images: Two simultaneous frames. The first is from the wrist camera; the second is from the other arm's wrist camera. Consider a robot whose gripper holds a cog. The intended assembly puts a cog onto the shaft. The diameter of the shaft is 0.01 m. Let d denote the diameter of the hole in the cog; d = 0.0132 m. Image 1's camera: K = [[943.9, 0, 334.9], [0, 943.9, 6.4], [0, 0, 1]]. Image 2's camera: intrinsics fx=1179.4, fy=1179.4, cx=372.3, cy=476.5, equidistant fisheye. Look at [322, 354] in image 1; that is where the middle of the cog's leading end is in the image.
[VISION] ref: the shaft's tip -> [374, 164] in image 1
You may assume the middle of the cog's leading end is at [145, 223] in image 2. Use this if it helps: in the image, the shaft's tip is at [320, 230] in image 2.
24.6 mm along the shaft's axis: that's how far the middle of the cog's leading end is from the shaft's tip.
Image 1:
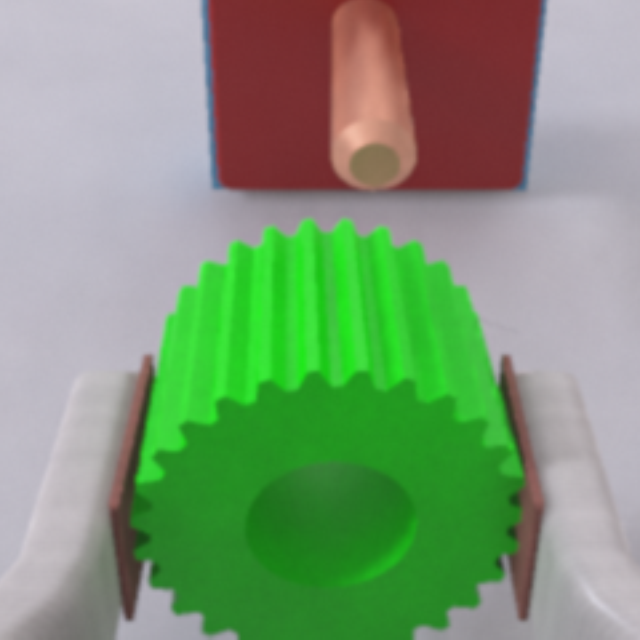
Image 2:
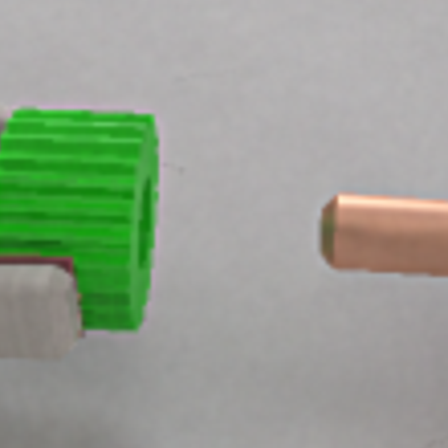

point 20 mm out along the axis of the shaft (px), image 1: [383, 281]
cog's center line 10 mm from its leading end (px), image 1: [326, 437]
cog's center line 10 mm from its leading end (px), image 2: [74, 219]
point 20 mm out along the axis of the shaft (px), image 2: [168, 222]
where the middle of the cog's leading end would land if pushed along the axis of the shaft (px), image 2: [322, 232]
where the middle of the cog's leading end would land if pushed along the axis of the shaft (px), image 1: [323, 198]
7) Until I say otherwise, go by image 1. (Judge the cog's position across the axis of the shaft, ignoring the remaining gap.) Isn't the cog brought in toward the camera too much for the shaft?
No
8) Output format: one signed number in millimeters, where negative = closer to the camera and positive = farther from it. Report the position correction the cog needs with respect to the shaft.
-4.5
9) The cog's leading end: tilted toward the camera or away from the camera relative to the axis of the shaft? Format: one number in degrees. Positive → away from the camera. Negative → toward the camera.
3
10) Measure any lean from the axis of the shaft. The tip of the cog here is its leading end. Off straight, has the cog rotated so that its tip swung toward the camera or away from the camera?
Away from the camera
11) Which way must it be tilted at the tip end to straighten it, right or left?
right
